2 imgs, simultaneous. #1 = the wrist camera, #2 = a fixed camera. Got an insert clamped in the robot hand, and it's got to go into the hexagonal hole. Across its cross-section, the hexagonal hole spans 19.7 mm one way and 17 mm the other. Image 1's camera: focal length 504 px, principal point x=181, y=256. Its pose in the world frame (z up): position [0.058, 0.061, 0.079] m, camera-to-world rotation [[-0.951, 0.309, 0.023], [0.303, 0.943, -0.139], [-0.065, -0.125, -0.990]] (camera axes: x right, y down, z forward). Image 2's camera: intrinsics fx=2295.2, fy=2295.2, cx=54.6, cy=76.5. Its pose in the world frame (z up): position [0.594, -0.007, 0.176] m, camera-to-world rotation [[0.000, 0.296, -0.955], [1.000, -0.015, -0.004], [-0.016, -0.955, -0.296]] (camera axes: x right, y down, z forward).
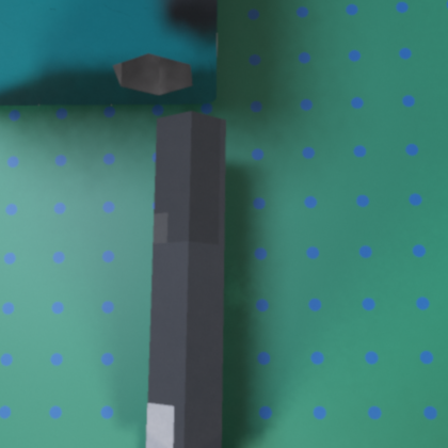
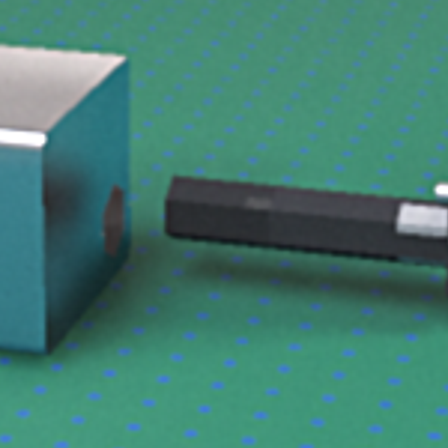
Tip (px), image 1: x=191, y=126
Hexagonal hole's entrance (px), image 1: x=154, y=75
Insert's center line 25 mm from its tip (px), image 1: x=188, y=239
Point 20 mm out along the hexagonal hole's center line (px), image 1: x=151, y=161
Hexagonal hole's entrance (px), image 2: x=114, y=220
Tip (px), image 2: x=172, y=207
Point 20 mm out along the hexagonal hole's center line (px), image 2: x=190, y=228
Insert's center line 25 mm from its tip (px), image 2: x=269, y=217
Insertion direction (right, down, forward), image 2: [-0.95, -0.08, 0.31]
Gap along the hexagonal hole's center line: 13 mm
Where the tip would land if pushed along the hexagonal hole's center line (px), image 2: x=124, y=202
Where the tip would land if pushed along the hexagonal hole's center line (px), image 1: x=192, y=71
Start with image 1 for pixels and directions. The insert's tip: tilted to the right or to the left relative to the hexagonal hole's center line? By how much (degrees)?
0 degrees
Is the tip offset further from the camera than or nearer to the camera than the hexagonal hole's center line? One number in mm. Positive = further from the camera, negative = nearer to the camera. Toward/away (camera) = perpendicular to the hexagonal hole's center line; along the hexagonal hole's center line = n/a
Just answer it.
-2
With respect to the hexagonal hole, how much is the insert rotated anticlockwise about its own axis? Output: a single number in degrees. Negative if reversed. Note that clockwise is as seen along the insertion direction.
-3
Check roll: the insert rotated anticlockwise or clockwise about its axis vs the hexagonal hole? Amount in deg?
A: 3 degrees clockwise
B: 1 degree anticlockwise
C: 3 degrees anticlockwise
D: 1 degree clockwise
A
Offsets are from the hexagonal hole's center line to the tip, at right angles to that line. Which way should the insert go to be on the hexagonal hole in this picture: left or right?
left
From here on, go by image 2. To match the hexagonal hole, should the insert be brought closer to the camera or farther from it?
Closer
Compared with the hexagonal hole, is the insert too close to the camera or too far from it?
Too far
